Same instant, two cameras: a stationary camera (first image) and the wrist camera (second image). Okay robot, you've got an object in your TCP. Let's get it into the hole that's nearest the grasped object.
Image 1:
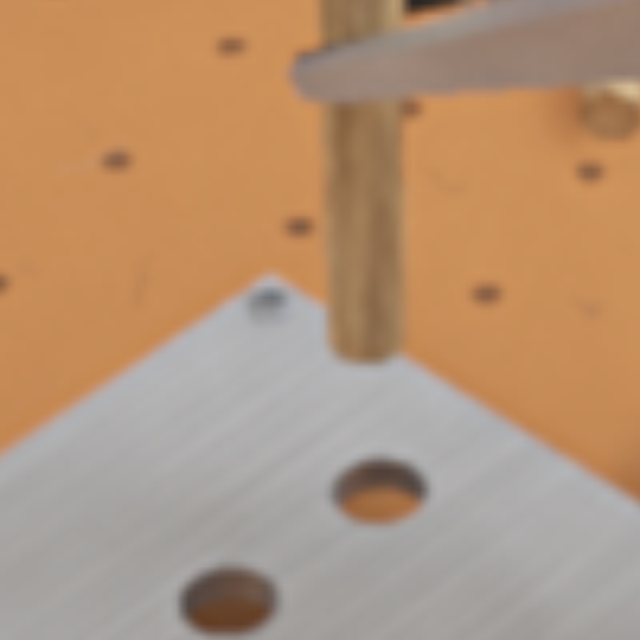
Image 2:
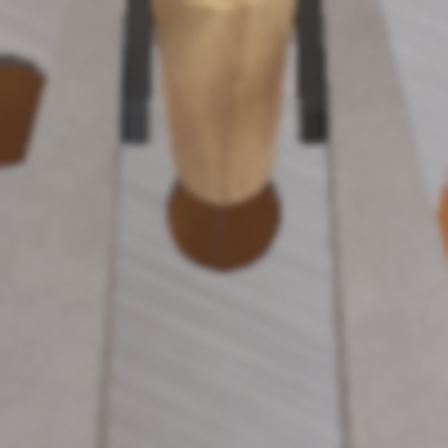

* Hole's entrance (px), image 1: (379, 491)
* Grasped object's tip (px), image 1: (367, 339)
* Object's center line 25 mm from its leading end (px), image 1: (364, 189)
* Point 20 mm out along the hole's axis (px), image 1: (377, 378)
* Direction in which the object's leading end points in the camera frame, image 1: [-0.11, 0.79, 0.60]
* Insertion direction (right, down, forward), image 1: [-0.11, 0.79, 0.60]
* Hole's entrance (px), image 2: (223, 211)
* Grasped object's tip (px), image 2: (224, 148)
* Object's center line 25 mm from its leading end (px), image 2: (224, 87)
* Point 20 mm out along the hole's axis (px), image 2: (223, 175)
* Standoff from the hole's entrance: 26.4 mm
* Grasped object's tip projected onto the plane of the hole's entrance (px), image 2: (224, 199)
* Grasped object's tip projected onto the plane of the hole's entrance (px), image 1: (370, 488)

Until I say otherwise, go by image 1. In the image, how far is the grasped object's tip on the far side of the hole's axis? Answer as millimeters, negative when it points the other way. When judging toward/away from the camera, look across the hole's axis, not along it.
0.5

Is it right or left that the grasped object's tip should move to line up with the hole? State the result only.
Right

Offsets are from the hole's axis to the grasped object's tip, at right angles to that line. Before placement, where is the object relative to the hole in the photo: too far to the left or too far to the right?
It's too far to the left.
